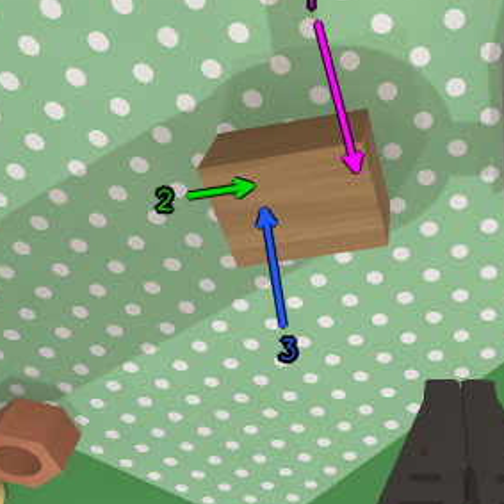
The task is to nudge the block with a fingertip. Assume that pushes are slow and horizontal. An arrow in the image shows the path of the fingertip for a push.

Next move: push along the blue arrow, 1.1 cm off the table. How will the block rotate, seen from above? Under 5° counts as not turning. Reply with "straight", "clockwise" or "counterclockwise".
clockwise
